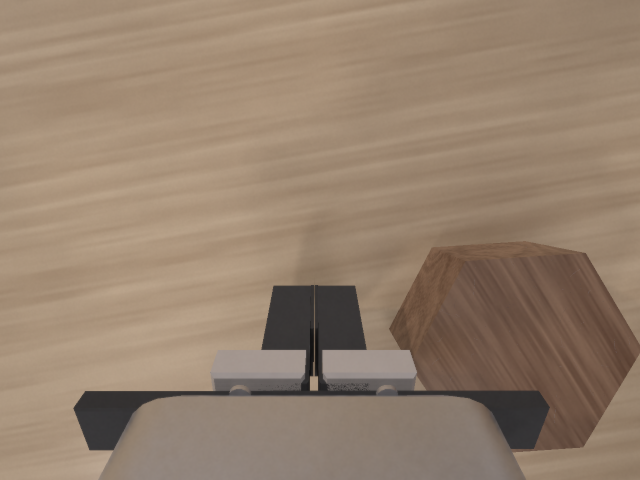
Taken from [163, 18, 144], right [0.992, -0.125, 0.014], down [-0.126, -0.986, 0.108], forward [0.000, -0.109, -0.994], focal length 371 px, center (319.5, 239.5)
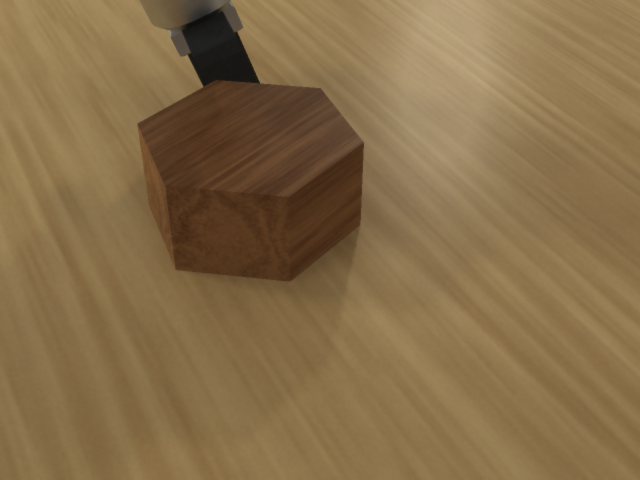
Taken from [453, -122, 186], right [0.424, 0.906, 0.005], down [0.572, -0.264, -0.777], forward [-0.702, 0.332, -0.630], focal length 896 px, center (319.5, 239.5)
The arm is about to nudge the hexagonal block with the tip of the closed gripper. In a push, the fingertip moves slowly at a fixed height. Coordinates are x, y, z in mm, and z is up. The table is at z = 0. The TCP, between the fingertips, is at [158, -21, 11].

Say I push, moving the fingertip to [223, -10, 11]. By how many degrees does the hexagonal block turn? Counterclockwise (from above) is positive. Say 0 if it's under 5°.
-25
